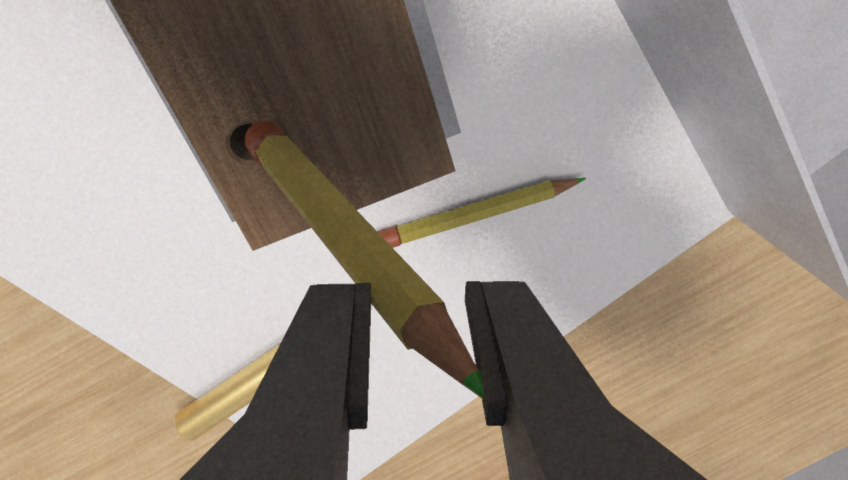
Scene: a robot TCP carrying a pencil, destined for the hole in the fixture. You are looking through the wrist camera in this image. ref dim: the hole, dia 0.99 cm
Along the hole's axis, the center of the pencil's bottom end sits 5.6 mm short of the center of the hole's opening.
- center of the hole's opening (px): (250, 143)
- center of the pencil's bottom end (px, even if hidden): (262, 137)
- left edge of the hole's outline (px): (229, 144)
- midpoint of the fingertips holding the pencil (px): (418, 290)
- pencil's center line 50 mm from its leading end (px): (346, 234)
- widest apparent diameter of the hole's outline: 41 px
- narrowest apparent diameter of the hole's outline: 37 px
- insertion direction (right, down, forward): [-0.23, -0.51, 0.83]
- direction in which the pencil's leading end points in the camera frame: [-0.49, -0.47, 0.74]

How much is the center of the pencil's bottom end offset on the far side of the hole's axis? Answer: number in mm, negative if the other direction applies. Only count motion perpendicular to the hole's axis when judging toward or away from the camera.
-3.9

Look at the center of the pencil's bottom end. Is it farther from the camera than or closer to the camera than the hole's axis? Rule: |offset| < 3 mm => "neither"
closer

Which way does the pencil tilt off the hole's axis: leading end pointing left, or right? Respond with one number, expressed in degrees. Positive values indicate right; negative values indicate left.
-15

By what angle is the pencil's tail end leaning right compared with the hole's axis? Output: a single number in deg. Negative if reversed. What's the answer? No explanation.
15

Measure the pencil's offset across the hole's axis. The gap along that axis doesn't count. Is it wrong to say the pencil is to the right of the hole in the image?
No

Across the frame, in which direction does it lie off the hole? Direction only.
right

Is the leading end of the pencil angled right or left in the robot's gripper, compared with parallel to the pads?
left
